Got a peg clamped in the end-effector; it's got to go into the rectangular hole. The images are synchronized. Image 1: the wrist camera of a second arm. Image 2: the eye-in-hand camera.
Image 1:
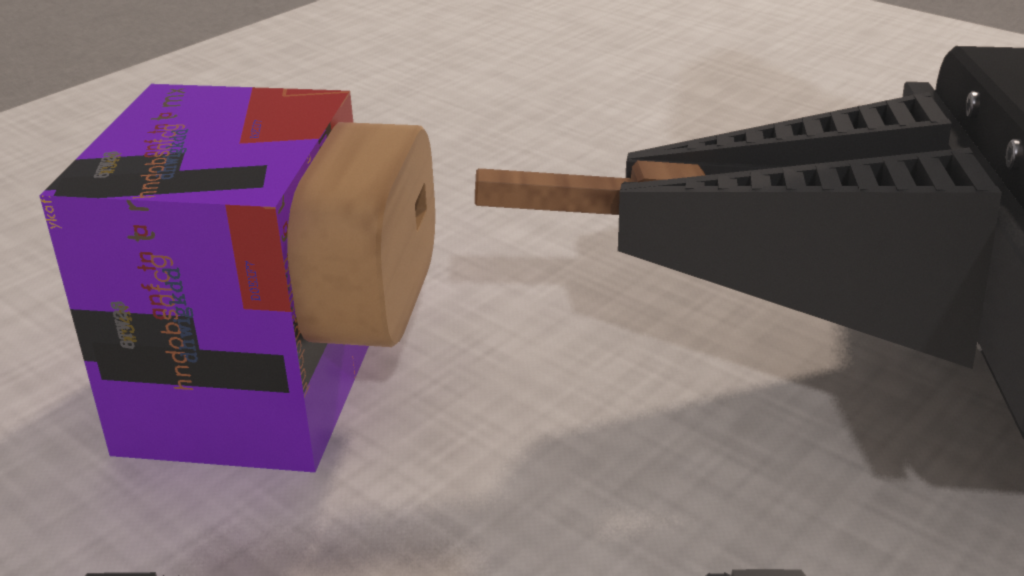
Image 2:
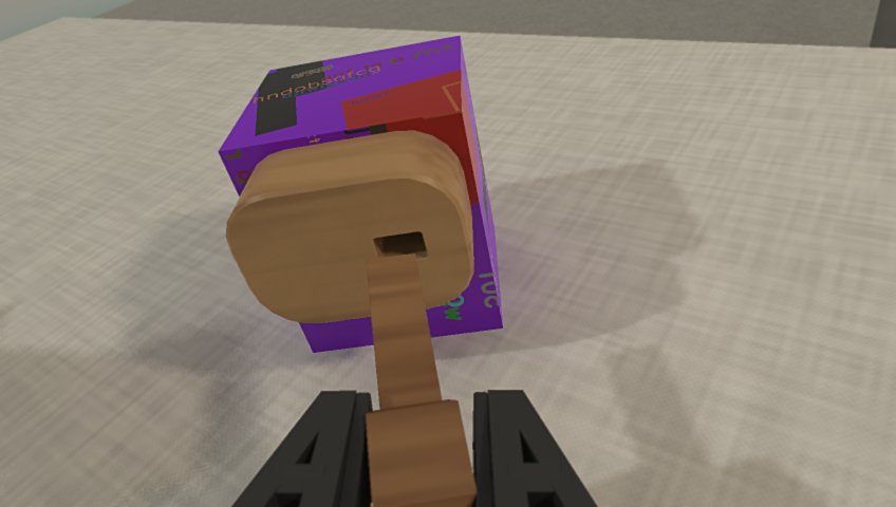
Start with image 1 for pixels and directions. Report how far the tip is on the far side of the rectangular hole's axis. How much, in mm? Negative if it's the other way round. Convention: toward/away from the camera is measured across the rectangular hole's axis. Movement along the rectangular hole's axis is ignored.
-1.9

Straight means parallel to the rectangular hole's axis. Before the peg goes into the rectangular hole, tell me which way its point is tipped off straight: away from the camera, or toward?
Toward

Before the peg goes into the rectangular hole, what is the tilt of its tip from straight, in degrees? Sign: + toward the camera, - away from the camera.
+11°

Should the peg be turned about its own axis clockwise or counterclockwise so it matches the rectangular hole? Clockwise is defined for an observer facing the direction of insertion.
Counterclockwise

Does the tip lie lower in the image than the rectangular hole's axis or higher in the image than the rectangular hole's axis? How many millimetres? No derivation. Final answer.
4.4 mm higher

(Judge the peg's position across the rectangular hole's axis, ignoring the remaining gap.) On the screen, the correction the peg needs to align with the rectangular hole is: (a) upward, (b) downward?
(b) downward

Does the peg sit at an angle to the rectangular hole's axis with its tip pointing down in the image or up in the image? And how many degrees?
1° up

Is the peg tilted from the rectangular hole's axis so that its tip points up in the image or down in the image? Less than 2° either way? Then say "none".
none

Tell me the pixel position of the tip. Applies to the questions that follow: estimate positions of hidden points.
[475, 186]

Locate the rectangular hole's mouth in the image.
[421, 207]

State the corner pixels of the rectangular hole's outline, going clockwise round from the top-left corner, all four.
[424, 182], [426, 209], [417, 232], [414, 204]

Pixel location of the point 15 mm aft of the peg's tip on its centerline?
[554, 191]

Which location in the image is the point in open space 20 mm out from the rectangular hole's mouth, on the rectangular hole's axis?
[524, 212]

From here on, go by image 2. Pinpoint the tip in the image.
[391, 265]

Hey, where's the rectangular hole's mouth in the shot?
[400, 248]

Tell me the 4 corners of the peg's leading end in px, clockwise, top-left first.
[367, 258], [413, 252], [414, 272], [370, 277]

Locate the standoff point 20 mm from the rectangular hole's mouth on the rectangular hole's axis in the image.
[391, 326]

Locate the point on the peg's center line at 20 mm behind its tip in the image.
[404, 363]

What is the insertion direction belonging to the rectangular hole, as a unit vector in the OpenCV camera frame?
[0.00, -0.61, 0.79]

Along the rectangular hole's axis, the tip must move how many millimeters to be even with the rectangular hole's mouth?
10.7 mm

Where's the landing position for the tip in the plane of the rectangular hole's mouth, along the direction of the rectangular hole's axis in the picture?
[396, 227]

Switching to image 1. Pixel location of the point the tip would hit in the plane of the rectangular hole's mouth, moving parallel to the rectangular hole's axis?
[419, 184]
